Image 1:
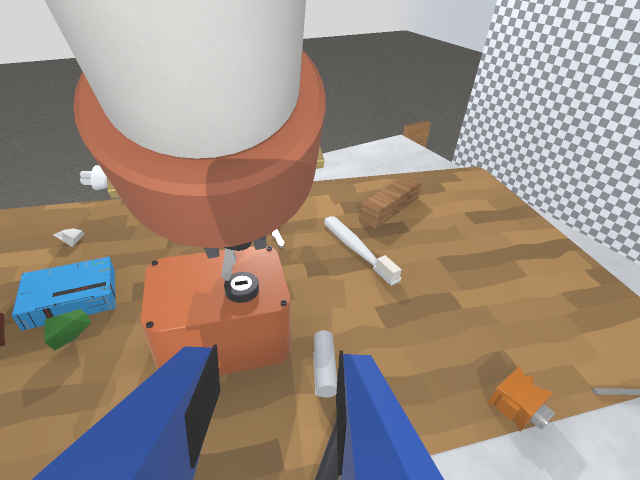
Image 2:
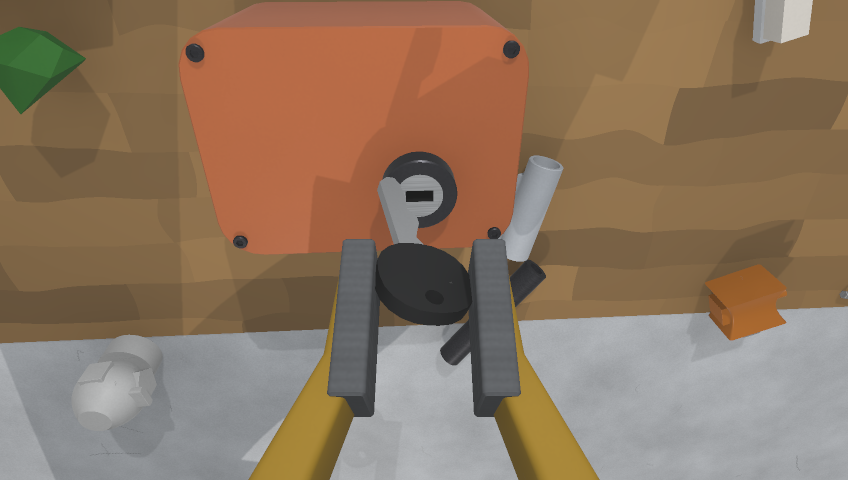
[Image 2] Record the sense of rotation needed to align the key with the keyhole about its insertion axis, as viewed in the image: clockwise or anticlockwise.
anticlockwise
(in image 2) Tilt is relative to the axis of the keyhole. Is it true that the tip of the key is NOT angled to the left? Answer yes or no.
no
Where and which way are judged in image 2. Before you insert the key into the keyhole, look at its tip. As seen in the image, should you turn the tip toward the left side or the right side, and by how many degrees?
The right side, 10 degrees
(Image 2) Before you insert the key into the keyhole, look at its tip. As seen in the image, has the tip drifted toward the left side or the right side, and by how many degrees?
The left side, 10 degrees
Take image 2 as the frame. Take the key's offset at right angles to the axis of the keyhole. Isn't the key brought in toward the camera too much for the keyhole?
Yes
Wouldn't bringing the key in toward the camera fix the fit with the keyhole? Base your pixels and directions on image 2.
No
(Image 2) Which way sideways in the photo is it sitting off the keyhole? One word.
left
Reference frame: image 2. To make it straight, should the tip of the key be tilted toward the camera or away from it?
The tip should be tilted 9° away from the camera.
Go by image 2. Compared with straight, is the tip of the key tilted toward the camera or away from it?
The tip is tilted 9° toward the camera.
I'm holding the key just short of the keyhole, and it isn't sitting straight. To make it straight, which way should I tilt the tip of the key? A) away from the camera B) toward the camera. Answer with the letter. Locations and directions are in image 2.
A
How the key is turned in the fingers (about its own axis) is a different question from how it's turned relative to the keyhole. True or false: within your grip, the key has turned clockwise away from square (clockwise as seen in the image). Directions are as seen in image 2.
True
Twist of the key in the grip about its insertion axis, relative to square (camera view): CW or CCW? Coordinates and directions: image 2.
CW
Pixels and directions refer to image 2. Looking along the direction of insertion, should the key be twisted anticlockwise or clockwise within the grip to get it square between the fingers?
anticlockwise
